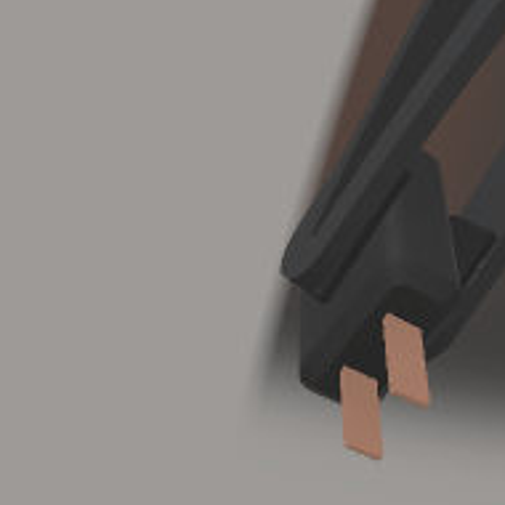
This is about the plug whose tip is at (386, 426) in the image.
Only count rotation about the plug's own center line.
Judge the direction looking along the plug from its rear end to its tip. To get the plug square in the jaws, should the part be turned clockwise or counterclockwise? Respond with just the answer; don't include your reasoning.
Counterclockwise

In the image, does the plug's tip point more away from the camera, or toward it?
Toward

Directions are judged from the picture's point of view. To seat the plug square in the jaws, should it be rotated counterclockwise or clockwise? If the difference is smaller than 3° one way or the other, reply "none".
Clockwise
